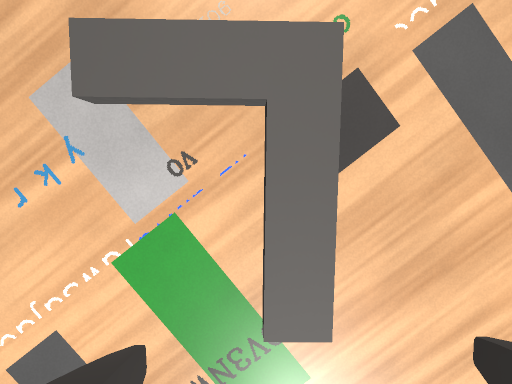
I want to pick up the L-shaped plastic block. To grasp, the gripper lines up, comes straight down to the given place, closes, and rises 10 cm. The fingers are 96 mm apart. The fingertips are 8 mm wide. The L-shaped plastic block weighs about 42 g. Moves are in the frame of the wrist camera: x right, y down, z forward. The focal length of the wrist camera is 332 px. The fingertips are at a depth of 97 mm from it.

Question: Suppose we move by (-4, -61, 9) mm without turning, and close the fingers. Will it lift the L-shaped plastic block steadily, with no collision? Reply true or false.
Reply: true

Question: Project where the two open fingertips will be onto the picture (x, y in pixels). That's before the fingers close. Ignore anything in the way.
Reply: (142, 152) and (443, 147)
